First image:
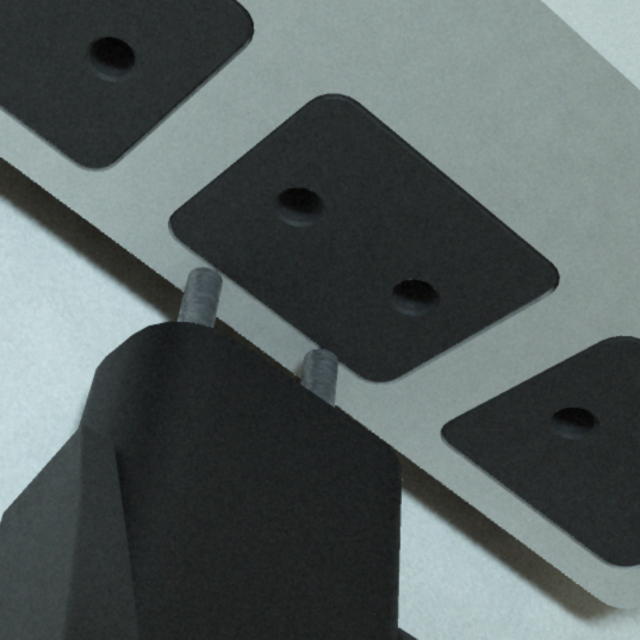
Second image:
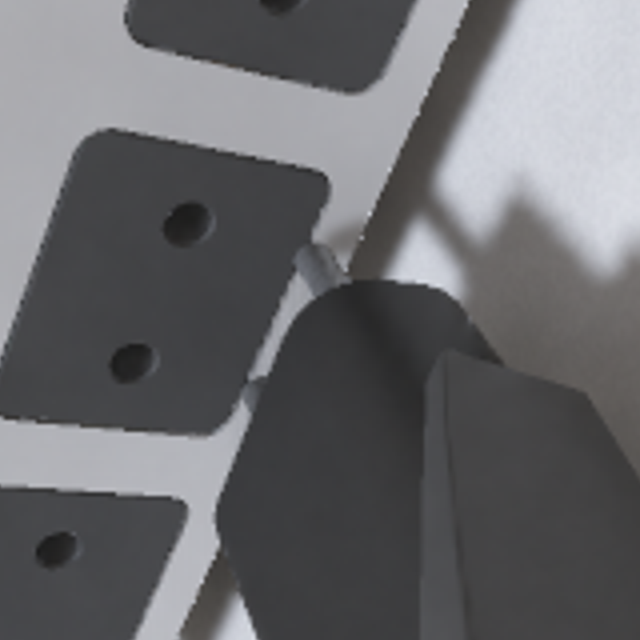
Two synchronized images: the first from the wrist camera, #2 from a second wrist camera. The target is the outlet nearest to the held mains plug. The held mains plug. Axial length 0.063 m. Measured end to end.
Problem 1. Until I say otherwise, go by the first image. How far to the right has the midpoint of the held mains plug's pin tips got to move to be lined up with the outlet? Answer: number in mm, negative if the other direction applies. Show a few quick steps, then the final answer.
Tip at x=264, y=318, outlet at x=357, y=253
Gap along the axis ≈ 1.2 mm
Pushed straight in, it lands at x=265, y=311
Its miss has a component of 84.7 px to the left
Scale that way ≈ 8.28 px/mm
Offset = 84.7 / 8.28 = 10.2 mm
=> 10.2
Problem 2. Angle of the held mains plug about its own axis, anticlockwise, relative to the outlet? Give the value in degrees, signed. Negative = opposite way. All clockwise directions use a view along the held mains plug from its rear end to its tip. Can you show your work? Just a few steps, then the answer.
Across its tip, its midline runs from x=192, y=268 to x=333, y=366
Matched to the outlet, that would run from x=195, y=266 to x=330, y=368
So it's rolled about 2° anticlockwise
=> 2
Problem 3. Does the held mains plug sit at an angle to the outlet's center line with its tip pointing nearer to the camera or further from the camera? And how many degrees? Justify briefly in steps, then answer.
If it were straight, the held mains plug would be seen about 45° from end-on
It's seen about 45° from end-on
Its rear end leans 45 - 45 = 0°
=> 0 deg
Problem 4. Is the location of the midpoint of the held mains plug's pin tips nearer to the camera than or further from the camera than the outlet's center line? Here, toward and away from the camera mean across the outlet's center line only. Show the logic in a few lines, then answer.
The first image: tip at x=264, y=318, outlet at x=357, y=253
The second image: tip at x=284, y=323, outlet at x=160, y=295
Let g be the gap along the axis, d the offset away from the first image's camera, and s the offset to the right in the first image
s ≈ -10.2 mm
In the first image it looks 9.2 mm out along the axis: 0.66 g + 0.75 d + 0.04 s = 9.2
In the second image it looks 11.9 mm across the axis (right is positive): 1.0 d - 0.02 s = 11.9
Solving: g = 1.3 mm, d = 11.7 mm
=> Further
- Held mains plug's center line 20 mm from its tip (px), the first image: x=244, y=442
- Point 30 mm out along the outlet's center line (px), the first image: x=342, y=451
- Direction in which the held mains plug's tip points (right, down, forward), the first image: [0.23, -0.61, 0.76]
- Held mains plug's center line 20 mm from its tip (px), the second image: x=345, y=437
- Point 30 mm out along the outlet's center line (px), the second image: x=238, y=481
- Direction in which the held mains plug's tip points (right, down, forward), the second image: [-0.32, -0.46, 0.83]
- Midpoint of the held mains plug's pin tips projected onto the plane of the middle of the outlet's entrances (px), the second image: x=280, y=317
